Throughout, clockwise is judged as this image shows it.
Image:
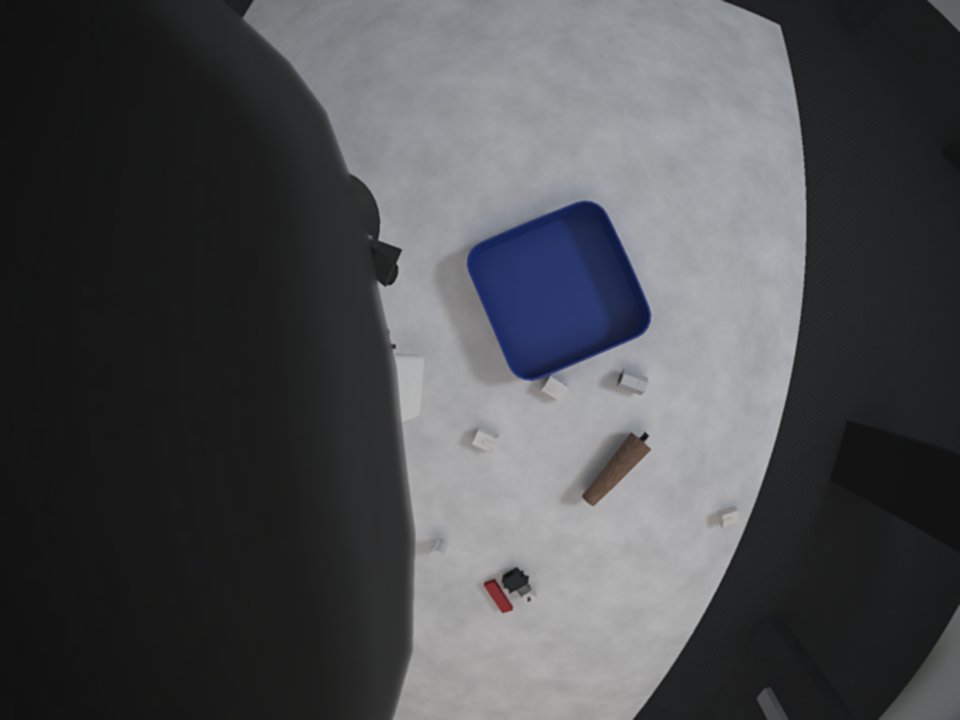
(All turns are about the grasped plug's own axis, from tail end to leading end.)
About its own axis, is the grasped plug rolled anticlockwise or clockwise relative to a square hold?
Clockwise

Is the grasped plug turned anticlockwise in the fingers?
No
